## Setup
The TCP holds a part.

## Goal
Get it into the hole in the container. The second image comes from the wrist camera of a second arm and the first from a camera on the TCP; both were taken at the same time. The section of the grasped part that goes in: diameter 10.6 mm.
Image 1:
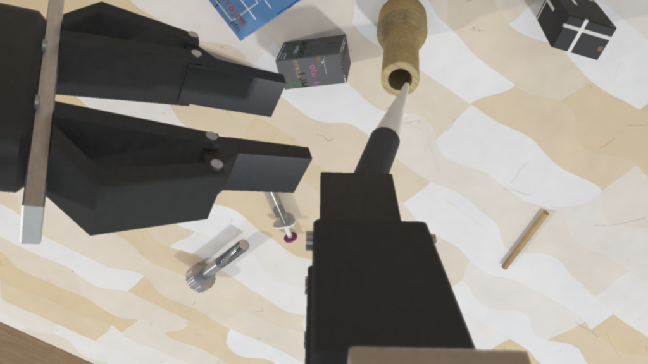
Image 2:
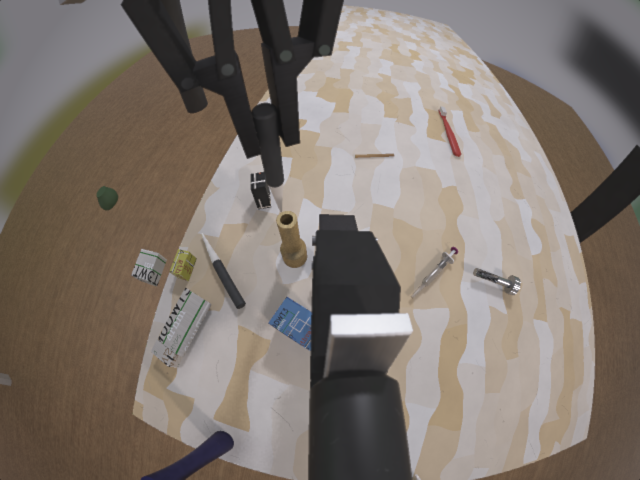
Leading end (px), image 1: (406, 84)
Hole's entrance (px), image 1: (400, 79)
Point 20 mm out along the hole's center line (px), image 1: (399, 100)
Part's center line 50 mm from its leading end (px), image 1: (383, 143)
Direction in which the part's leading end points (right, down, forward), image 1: [0.29, -0.58, 0.76]
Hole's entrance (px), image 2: (286, 219)
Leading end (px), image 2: (281, 211)
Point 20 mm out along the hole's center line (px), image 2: (283, 205)
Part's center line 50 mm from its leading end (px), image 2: (274, 177)
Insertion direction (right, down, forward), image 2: [0.00, 0.46, 0.89]
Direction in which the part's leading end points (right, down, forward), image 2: [-0.06, 0.31, 0.95]
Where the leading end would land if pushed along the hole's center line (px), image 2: (282, 217)
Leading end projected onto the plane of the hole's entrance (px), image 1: (407, 74)

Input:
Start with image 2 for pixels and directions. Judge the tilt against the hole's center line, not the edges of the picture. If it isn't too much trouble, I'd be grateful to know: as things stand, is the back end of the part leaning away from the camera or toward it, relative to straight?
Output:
Toward

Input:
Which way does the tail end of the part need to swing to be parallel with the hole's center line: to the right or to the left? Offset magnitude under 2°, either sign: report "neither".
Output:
neither

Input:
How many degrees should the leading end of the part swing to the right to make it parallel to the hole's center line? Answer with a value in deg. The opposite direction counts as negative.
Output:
+1

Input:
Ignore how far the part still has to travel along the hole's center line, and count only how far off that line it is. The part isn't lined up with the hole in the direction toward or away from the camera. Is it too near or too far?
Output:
Too far

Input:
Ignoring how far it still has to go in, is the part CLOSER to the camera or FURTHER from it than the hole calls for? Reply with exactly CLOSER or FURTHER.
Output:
FURTHER
